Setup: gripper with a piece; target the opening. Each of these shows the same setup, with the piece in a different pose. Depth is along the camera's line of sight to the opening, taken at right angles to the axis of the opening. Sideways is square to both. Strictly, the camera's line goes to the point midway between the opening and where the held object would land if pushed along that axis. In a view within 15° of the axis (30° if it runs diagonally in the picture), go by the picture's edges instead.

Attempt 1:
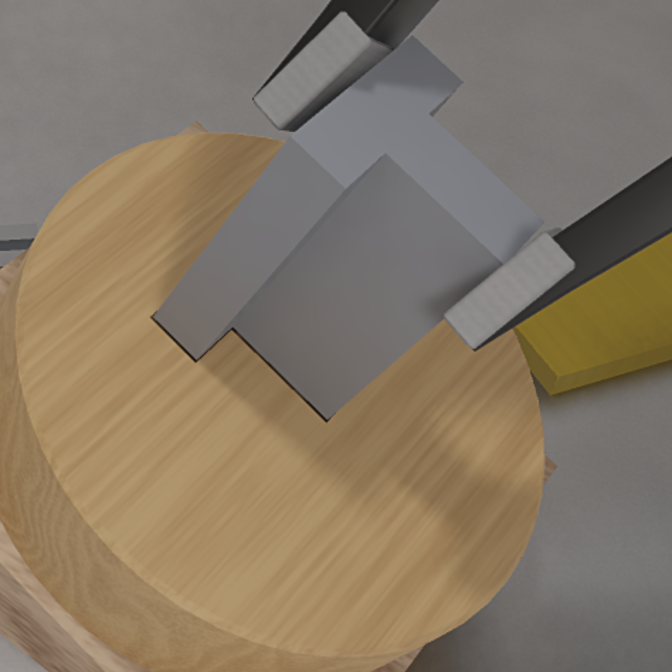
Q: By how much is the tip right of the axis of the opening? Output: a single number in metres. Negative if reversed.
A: 0.0001
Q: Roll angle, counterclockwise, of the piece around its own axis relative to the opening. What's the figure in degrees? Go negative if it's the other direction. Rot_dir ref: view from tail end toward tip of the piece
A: 0
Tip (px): (277, 332)
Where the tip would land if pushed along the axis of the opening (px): (277, 333)
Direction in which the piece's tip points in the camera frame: [-0.31, 0.45, 0.83]
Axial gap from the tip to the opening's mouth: 0.0002 m

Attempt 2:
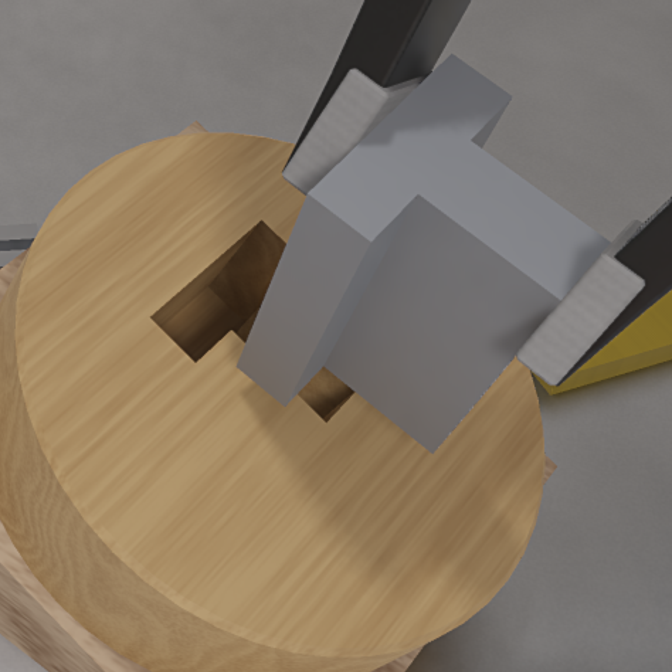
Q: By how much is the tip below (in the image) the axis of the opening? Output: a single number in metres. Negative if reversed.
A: 0.0172
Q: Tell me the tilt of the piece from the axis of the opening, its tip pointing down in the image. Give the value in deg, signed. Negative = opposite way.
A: 9
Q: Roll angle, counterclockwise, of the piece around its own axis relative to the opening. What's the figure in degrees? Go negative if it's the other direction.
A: 0
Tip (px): (374, 365)
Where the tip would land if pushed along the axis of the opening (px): (343, 392)
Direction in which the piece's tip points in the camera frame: [-0.07, 0.45, 0.89]
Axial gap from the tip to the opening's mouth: 0.0117 m

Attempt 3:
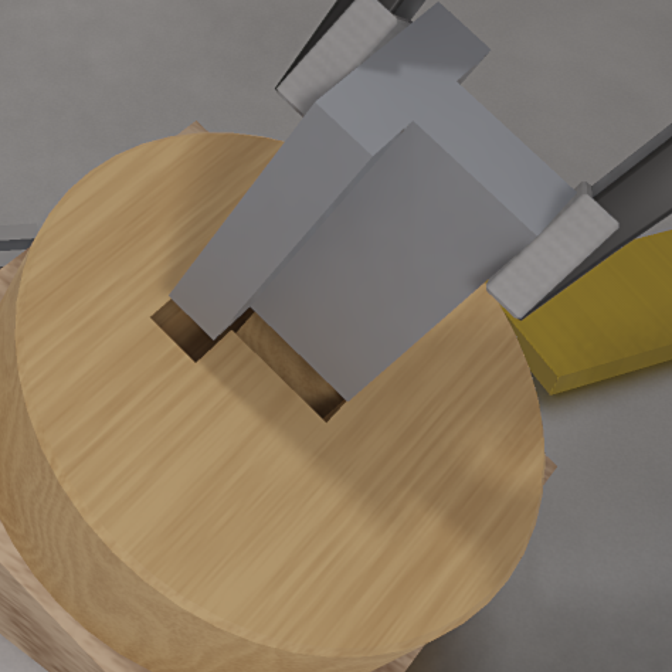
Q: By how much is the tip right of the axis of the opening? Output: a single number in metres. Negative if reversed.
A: 0.0000
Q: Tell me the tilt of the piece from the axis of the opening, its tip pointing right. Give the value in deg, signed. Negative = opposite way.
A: 0
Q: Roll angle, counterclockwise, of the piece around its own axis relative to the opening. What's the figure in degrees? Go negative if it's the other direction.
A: 0
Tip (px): (296, 312)
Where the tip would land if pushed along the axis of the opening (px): (276, 333)
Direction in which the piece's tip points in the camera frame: [-0.32, 0.46, 0.83]
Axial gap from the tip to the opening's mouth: 0.0085 m

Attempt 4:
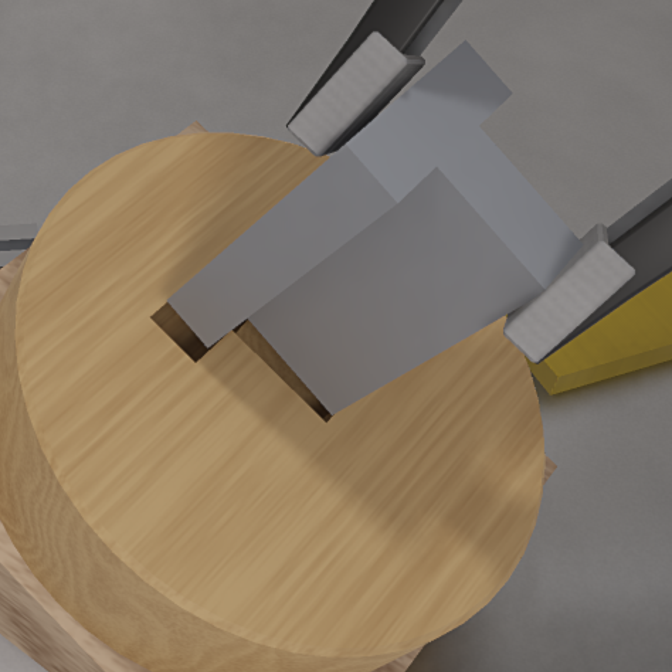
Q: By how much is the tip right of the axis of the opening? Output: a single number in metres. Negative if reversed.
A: 0.0001
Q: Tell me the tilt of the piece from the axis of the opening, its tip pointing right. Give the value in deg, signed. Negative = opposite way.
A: -7
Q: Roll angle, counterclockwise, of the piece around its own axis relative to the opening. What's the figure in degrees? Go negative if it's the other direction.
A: 0
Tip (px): (287, 322)
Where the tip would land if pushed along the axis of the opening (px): (276, 334)
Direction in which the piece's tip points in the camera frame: [-0.40, 0.37, 0.84]
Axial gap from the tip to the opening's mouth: 0.0048 m

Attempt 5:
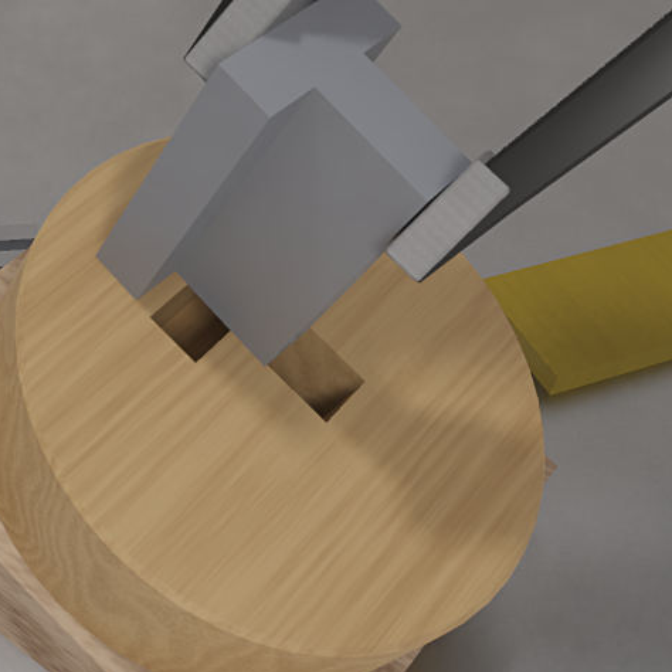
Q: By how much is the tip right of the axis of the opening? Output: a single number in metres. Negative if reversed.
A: -0.0150
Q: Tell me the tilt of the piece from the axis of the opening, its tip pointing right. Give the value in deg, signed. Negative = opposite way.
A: 0
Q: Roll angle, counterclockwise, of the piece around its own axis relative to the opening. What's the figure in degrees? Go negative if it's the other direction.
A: -3
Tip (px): (221, 279)
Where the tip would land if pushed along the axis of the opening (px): (220, 280)
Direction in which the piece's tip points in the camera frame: [-0.32, 0.45, 0.83]
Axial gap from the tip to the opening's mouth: 0.0003 m

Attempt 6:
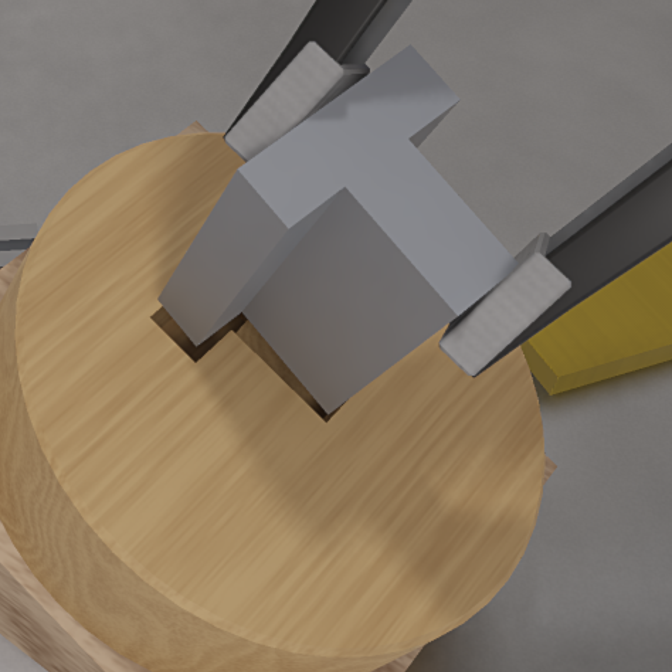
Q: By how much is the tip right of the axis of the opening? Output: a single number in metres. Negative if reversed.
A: 0.0001
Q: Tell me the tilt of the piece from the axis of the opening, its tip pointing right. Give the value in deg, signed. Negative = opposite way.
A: 0
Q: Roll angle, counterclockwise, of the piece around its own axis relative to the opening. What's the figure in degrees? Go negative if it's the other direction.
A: -6
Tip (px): (290, 319)
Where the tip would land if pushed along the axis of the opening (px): (276, 333)
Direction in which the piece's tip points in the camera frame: [-0.15, 0.30, 0.94]
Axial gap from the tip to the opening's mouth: 0.0059 m

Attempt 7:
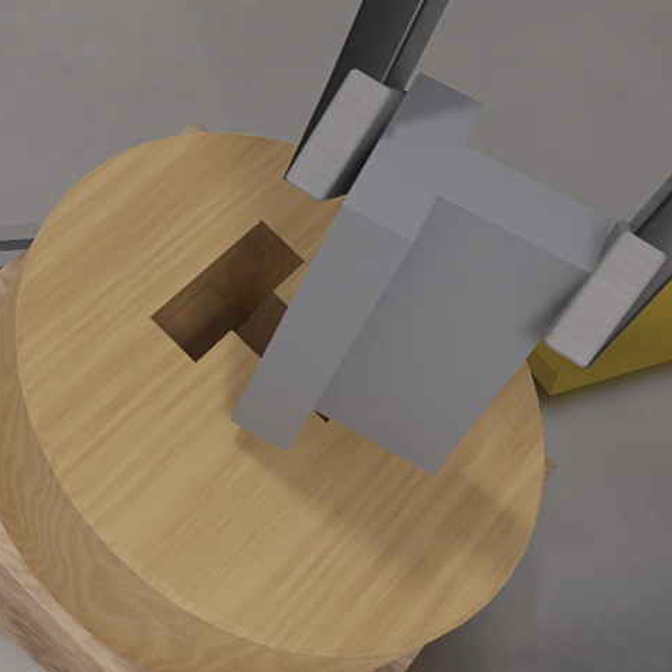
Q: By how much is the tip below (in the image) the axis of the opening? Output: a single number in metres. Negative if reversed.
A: 0.0195
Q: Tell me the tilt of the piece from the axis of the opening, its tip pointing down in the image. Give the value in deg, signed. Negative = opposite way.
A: 10
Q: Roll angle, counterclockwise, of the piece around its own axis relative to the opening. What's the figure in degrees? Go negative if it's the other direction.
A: 12
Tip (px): (355, 400)
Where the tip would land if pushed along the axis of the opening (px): (337, 415)
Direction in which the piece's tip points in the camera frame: [-0.19, 0.59, 0.79]
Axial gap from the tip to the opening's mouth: 0.0067 m

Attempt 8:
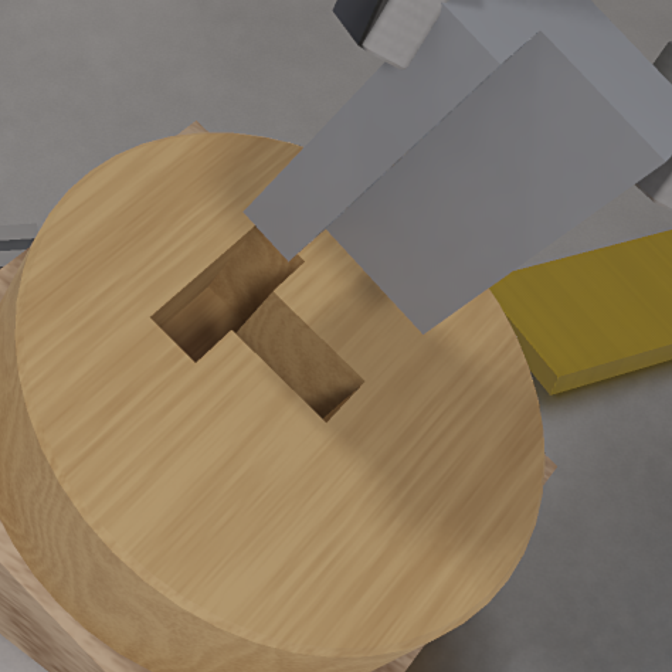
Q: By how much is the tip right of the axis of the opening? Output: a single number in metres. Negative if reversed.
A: 0.0008
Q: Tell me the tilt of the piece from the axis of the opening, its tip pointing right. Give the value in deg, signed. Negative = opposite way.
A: -4
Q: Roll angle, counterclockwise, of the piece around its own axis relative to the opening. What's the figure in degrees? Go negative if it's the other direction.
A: -1
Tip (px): (372, 238)
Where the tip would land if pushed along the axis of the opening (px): (299, 315)
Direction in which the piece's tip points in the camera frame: [-0.36, 0.41, 0.84]
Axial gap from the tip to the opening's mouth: 0.0287 m
